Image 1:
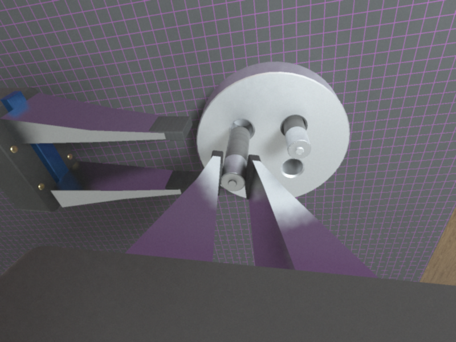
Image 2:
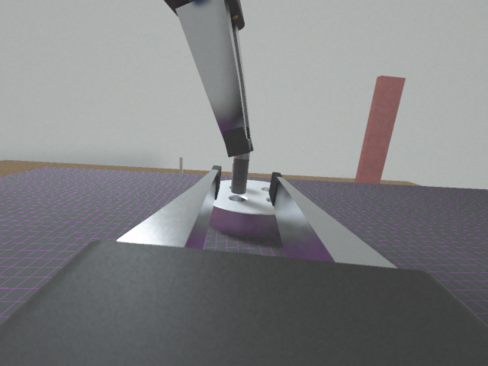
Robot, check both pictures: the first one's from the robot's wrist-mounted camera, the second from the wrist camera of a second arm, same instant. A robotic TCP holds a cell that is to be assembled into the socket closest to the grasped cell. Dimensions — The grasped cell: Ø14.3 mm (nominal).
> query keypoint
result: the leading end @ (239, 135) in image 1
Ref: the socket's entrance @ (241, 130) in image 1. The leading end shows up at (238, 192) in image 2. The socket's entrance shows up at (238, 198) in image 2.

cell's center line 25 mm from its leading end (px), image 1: (236, 156)
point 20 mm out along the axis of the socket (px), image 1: (241, 145)
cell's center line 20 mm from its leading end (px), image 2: (240, 171)
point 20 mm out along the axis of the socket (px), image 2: (239, 178)
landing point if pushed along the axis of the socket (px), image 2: (237, 198)
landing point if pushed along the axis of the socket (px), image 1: (240, 130)
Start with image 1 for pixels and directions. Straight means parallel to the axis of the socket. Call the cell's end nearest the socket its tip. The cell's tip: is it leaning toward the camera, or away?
toward
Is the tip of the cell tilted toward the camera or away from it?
toward
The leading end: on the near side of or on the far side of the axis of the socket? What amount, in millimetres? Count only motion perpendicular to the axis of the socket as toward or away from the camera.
0 mm
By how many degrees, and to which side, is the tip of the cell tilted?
2.7° to the right
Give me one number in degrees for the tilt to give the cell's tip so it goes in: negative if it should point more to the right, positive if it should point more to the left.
+2.7°
